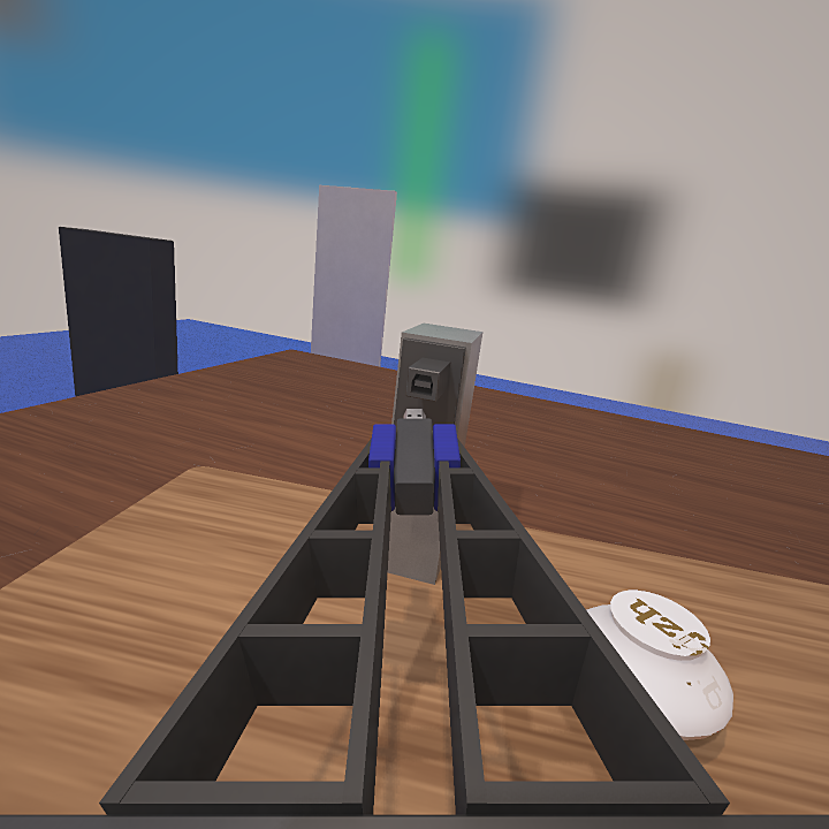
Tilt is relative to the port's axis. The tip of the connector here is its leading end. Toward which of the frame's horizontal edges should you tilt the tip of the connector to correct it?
Toward the bottom edge

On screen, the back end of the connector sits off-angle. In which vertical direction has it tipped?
Down

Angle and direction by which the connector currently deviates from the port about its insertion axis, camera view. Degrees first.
5° counterclockwise

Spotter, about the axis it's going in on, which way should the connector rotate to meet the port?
Clockwise

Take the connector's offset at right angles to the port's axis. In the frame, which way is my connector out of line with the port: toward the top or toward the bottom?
bottom

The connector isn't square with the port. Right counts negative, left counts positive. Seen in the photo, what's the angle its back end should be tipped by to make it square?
14°

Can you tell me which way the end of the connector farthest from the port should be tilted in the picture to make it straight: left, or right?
Left
